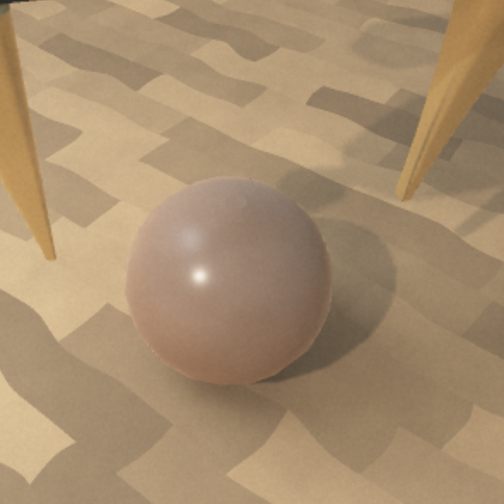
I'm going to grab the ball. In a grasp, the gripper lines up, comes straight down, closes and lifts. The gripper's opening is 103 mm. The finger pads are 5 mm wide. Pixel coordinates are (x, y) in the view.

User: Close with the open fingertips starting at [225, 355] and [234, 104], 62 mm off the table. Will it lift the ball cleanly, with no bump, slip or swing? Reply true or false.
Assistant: false
